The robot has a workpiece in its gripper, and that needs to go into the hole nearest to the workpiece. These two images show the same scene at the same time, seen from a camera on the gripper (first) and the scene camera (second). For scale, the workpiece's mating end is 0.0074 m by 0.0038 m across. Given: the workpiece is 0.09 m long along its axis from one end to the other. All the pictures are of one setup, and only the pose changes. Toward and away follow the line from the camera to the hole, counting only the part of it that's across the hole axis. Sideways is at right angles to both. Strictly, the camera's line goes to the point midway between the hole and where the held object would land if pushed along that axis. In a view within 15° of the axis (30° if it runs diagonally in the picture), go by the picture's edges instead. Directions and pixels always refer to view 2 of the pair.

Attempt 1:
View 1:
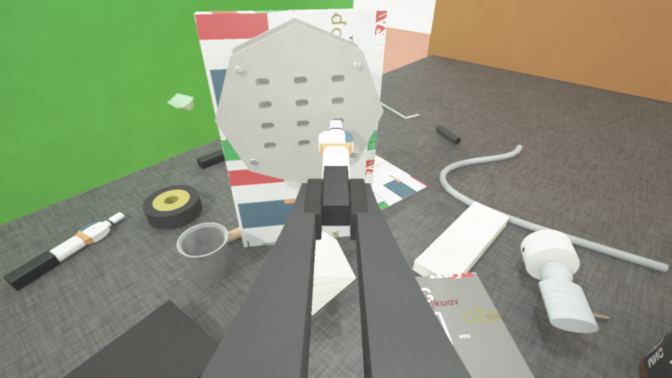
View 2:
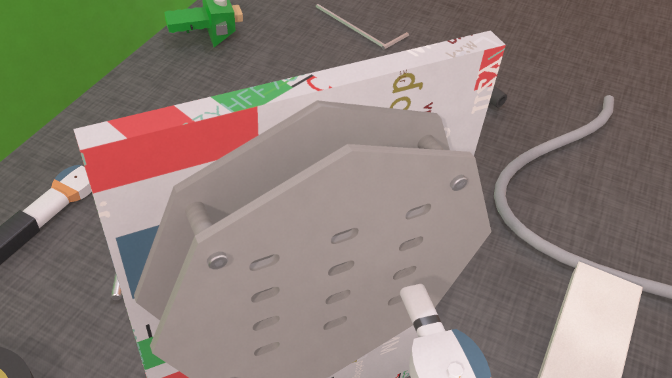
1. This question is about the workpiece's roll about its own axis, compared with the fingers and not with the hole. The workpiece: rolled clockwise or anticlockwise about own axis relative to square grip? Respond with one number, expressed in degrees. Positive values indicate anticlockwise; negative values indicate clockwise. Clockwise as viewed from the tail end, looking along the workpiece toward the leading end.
0

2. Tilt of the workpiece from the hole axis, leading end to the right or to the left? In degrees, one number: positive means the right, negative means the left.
8

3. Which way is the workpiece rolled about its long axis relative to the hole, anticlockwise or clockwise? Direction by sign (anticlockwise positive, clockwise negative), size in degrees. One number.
0

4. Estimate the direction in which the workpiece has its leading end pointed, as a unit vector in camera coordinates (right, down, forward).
[-0.28, -0.69, 0.66]

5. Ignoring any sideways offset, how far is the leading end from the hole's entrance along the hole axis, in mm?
7.4 mm

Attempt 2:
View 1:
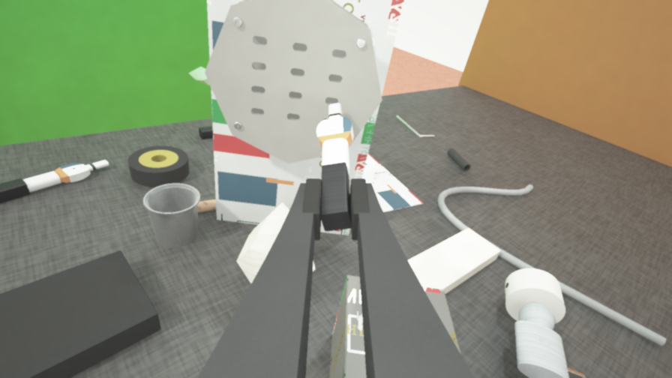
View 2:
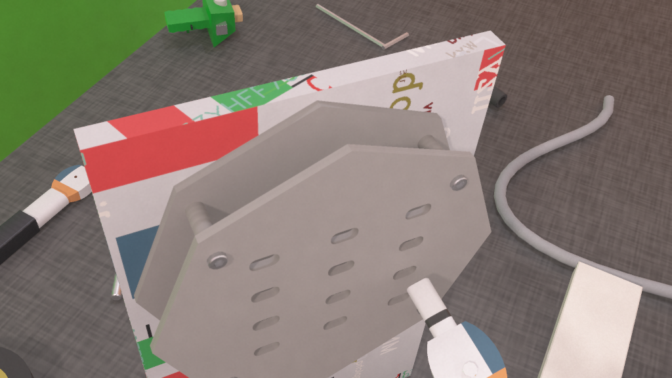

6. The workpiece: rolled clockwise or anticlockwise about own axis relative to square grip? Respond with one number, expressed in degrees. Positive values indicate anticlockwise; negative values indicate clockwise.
10

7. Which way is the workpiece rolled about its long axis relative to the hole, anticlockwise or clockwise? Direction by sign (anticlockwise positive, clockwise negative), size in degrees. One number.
20

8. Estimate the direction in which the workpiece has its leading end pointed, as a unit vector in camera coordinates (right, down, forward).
[-0.44, -0.77, 0.46]

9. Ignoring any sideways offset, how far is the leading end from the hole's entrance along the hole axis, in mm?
4.3 mm
